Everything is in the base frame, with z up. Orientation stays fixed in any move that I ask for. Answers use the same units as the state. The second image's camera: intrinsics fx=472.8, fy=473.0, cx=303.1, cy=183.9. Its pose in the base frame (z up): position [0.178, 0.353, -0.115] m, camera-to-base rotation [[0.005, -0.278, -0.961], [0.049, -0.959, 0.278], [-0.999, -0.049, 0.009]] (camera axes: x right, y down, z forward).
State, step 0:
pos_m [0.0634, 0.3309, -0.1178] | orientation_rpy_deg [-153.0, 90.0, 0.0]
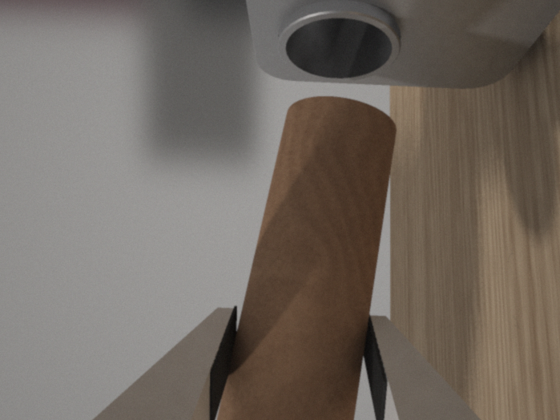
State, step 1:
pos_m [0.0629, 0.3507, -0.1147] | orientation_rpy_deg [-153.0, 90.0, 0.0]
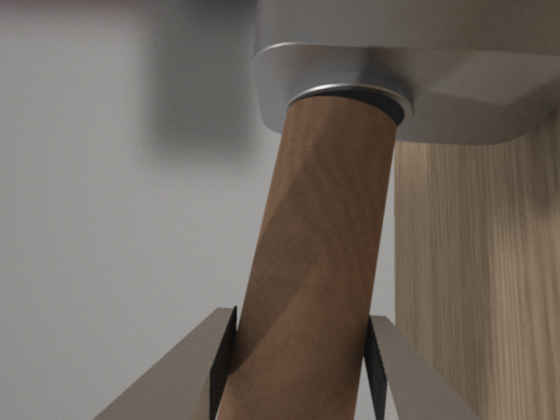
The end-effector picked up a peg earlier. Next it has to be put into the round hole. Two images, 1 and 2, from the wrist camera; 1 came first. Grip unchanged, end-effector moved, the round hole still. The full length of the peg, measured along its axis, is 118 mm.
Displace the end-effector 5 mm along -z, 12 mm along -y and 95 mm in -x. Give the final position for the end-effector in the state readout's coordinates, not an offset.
[-0.0321, 0.3387, -0.1197]
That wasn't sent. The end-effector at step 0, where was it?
[0.0634, 0.3309, -0.1178]
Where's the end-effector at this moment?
[0.0629, 0.3507, -0.1147]
